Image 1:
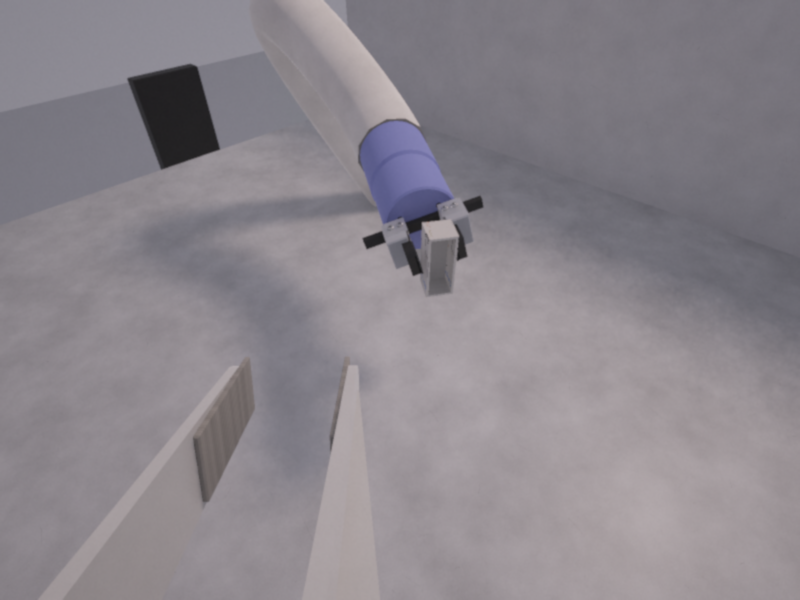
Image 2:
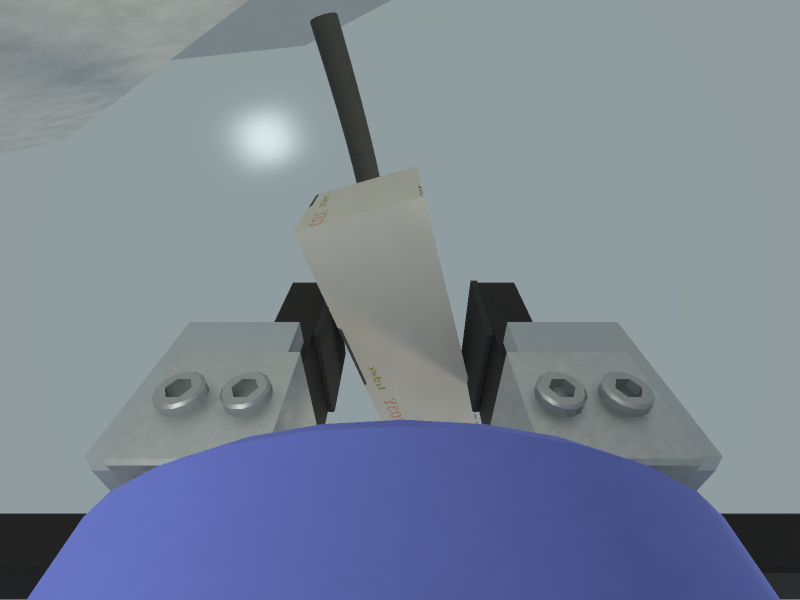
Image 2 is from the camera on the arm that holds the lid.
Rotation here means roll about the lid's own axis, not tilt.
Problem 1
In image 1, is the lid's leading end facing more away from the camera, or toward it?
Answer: Toward

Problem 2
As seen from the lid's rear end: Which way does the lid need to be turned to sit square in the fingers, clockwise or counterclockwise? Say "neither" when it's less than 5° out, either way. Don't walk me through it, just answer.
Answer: Clockwise

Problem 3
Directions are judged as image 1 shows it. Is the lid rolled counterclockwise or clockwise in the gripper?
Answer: Clockwise

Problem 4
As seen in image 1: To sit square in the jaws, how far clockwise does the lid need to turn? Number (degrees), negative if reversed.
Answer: -15.2
